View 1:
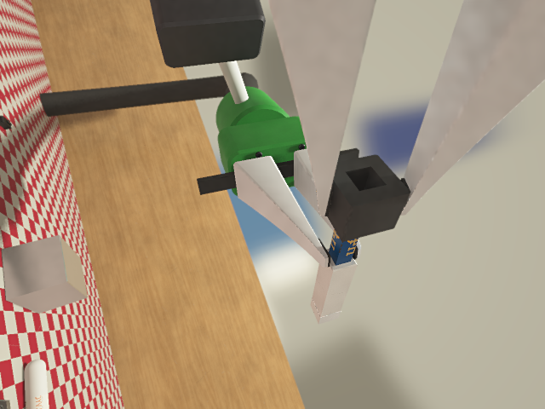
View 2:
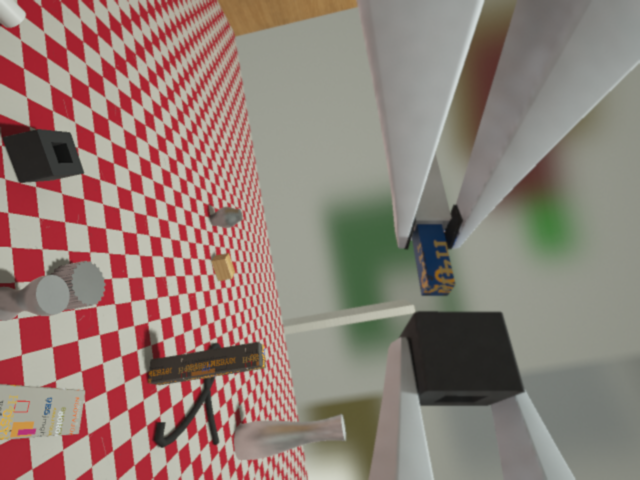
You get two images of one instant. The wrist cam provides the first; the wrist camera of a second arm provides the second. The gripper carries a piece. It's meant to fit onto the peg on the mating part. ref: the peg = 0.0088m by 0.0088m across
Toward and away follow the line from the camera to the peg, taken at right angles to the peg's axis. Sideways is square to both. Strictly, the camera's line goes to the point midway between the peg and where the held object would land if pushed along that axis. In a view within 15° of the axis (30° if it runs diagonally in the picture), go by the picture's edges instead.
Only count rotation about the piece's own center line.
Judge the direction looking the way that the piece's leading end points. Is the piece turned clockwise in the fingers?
no
